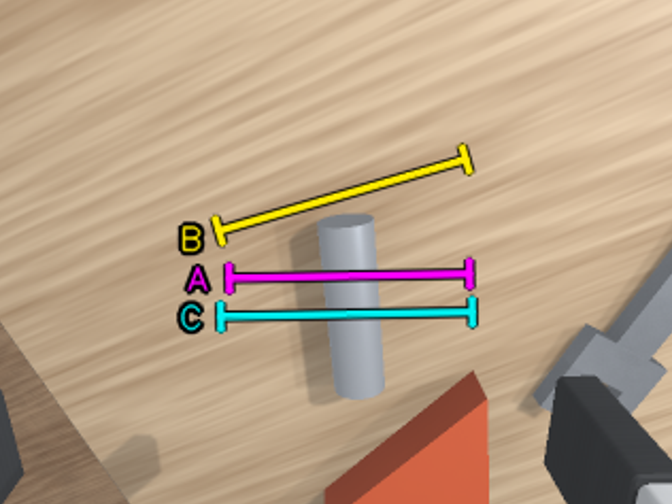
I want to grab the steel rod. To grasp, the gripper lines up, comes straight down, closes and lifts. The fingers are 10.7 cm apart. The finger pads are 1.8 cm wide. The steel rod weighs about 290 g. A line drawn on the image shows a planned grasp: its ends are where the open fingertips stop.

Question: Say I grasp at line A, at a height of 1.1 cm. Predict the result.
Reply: It's held firmly, and lifts cleanly.
